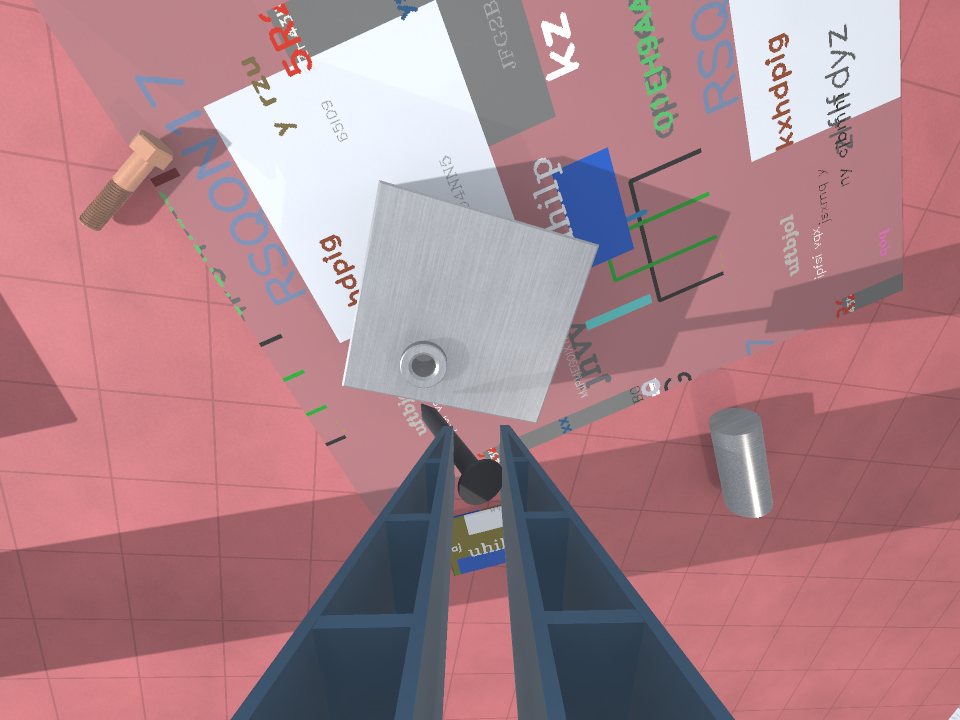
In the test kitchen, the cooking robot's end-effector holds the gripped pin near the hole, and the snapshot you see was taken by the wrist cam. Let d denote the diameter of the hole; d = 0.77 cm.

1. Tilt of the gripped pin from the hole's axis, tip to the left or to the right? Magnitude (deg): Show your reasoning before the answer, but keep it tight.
Tip at (421, 404)
30 mm back along its center line: (457, 451)
If it were straight, that would be at (420, 456)
The difference has a component of 37.5 px to the right
At about 3.87 px/mm, that's 37.5 / 3.87 = 9.7 mm
Its back end leans asin(9.7 / 30) = 19° that way, so its tip points to the left
=> Left, 19 deg
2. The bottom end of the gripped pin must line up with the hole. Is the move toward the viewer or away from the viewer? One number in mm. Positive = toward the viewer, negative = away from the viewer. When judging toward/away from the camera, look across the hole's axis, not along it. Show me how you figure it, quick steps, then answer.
Tip at (421, 404), hole at (423, 366)
Gap along the axis ≈ 1.4 mm
Pushed straight in, it lands at (421, 402)
Its miss has a component of 35.9 px away from the viewer
Scale that way ≈ 2.86 px/mm
Offset = 35.9 / 2.86 = 12.6 mm
=> 12.6
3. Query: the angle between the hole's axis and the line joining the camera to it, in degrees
21 deg
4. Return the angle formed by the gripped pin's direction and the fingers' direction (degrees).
25 deg
